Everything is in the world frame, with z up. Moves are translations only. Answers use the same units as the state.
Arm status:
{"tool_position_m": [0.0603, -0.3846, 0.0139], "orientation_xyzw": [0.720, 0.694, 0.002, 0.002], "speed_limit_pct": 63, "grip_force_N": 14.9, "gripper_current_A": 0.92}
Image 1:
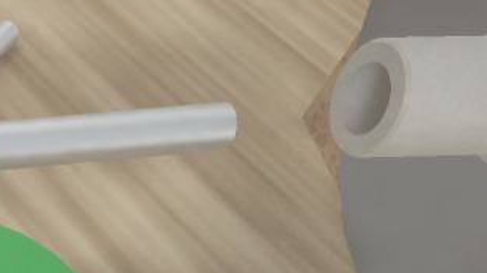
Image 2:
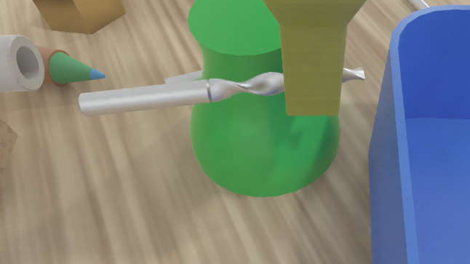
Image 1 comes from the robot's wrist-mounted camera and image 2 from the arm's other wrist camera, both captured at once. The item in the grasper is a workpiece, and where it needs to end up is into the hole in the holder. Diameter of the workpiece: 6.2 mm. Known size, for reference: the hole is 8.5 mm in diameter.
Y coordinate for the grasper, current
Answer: -0.3846 m
